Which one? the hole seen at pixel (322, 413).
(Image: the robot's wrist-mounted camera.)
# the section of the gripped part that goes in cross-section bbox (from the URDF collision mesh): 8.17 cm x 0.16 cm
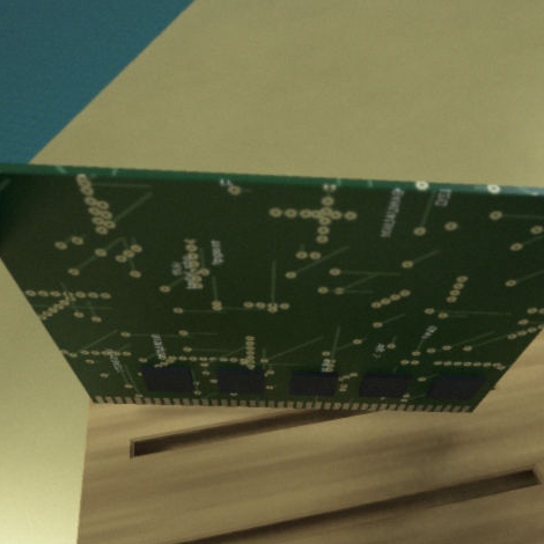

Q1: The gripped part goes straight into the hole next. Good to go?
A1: No. Swing the gripped part's back end 3° left and 4° away from the camera, pivoting on its leading end. Twist it 11° counterclockwise, as seen from its back end. Shift the gripped part 8.2 mm right and 0.8 mm away from the camera. Then guide it straight in.
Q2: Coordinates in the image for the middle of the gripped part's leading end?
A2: (285, 404)
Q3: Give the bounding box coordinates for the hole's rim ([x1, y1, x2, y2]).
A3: [133, 375, 496, 456]
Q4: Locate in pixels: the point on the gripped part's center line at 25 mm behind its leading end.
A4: (290, 353)
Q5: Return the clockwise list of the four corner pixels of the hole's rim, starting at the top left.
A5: (134, 440), (490, 375), (496, 388), (133, 456)
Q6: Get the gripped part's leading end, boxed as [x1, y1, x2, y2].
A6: [102, 396, 462, 412]
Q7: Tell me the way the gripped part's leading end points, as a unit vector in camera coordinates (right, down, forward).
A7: [-0.06, 0.64, 0.77]
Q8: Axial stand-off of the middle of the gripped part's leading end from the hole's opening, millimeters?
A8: 5.3 mm
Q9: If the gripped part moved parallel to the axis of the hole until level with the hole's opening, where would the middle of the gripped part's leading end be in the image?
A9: (286, 415)
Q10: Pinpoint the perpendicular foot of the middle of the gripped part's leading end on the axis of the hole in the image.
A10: (323, 403)
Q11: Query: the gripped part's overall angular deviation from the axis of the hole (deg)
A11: 5
